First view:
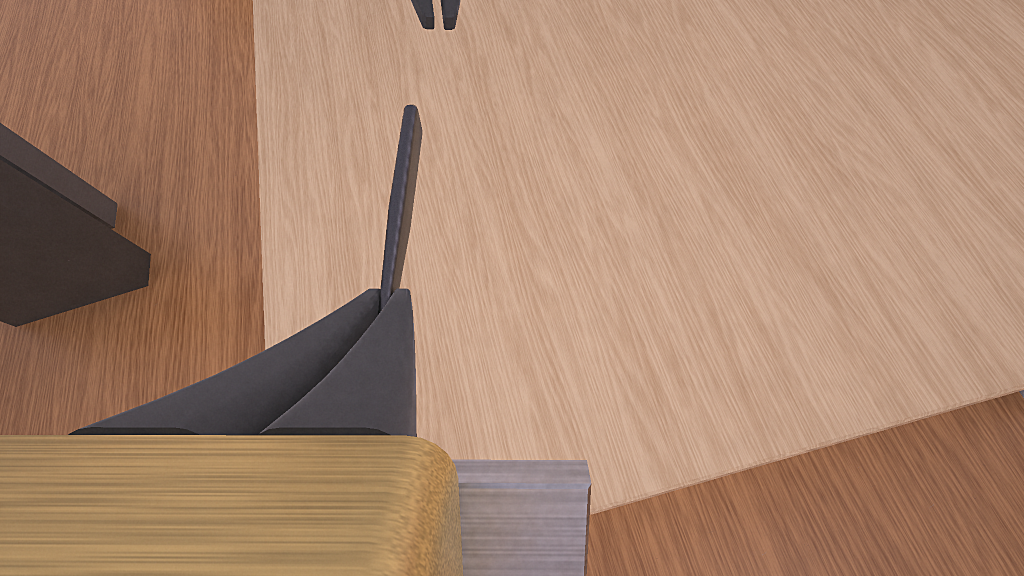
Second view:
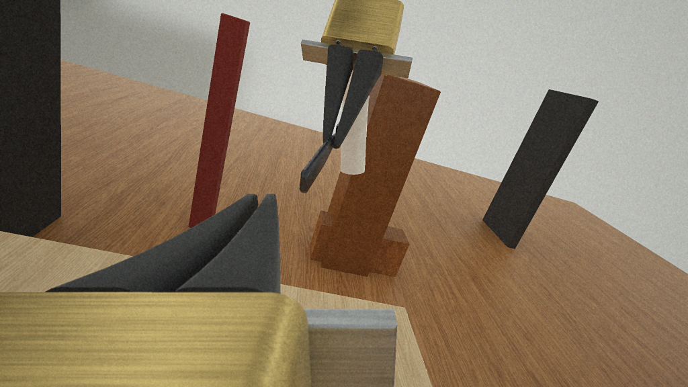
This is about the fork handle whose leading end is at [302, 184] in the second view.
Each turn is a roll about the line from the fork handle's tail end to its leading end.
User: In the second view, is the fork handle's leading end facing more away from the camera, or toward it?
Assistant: toward

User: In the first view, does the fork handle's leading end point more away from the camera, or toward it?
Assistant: away
